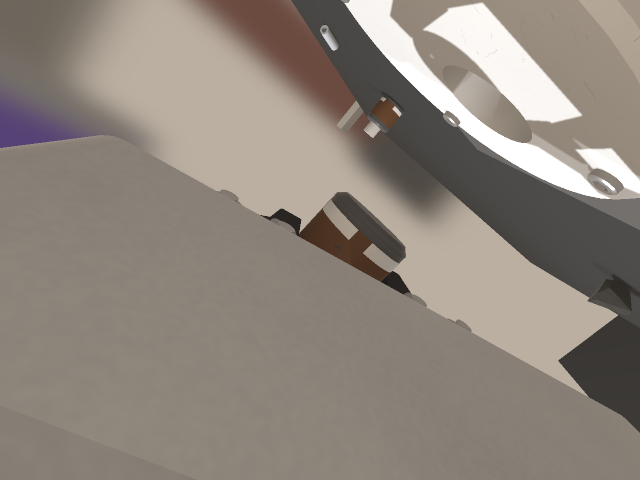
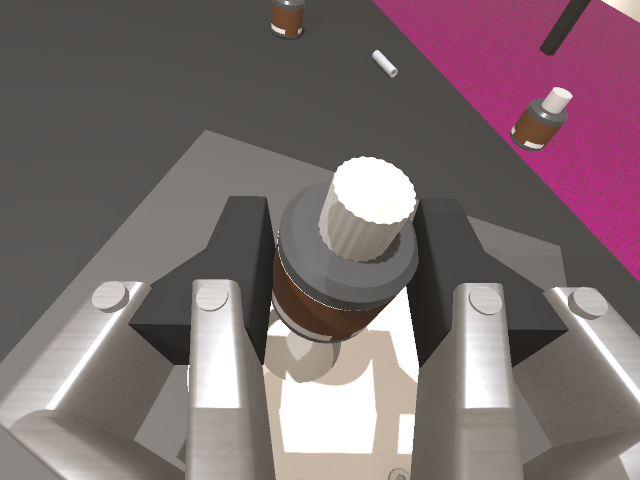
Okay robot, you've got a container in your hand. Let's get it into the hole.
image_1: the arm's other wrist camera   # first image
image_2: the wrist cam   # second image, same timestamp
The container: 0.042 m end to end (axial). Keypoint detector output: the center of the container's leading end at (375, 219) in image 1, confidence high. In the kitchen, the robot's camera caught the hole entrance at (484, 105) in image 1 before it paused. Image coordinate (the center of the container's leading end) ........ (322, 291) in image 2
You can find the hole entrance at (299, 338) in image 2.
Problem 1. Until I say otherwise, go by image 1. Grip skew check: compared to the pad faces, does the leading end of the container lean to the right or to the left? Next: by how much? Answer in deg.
right, 11°
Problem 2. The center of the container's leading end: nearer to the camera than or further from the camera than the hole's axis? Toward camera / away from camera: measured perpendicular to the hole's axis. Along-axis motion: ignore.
nearer
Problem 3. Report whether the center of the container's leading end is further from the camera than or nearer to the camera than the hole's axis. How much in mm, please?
nearer, 3.2 mm
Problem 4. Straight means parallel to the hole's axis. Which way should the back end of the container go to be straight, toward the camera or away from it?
Away from the camera, by 5°.
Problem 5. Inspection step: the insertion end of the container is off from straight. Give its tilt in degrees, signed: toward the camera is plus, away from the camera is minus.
-5°
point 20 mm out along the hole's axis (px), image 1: (431, 162)
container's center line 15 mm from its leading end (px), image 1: (341, 255)
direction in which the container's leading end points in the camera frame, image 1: [0.67, -0.72, -0.20]
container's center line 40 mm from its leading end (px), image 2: (371, 195)
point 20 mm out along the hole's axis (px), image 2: (306, 316)
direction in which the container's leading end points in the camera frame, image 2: [-0.20, 0.52, 0.83]
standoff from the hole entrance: 42.4 mm
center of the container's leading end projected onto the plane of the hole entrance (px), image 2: (303, 347)
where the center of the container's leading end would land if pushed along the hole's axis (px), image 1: (485, 101)
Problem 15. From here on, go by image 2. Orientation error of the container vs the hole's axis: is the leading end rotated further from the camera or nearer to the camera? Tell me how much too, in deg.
further, 3°
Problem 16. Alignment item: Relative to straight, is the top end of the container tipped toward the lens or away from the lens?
The top end is tipped 3° toward the lens.
